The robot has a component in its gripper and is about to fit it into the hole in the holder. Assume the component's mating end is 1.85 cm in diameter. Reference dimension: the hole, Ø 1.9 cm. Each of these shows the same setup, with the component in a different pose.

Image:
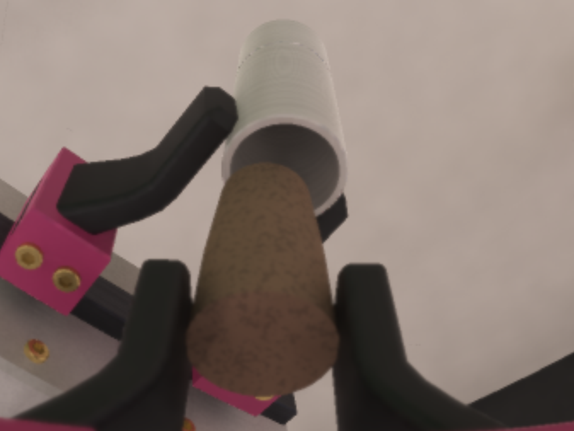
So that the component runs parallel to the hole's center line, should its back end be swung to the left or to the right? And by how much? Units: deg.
1° left

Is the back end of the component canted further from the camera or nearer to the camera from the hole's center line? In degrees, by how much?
2° nearer
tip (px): [265, 202]

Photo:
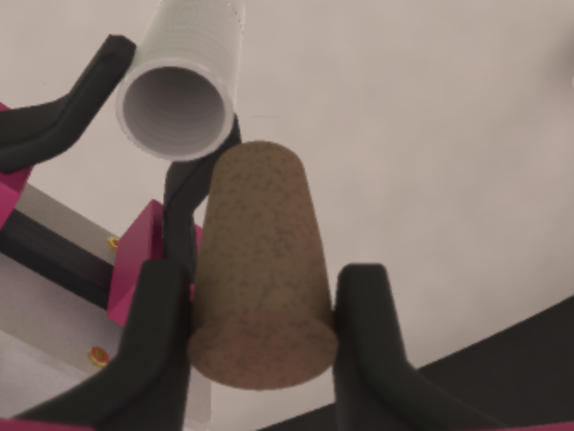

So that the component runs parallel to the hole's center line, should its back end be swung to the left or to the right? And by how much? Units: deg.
3° left

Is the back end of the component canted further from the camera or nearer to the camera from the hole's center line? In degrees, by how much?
4° further
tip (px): [259, 177]

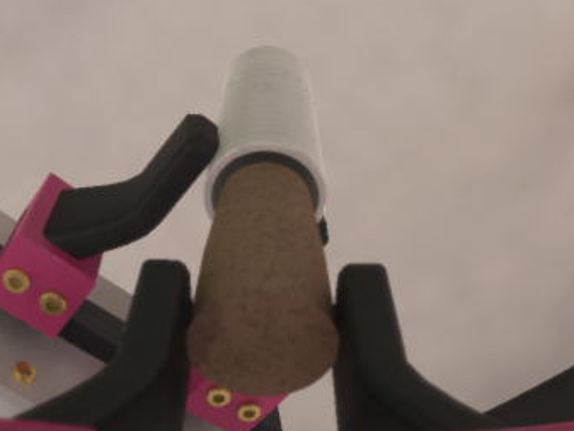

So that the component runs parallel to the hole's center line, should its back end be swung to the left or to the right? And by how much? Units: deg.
0°

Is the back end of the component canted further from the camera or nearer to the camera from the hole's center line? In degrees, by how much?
0°
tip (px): [265, 202]

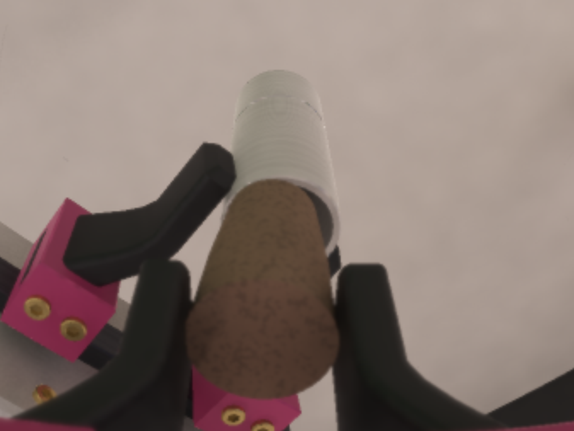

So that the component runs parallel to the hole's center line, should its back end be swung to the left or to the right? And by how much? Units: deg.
2° right

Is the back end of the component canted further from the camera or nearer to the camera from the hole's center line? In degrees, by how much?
7° nearer
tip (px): [272, 219]
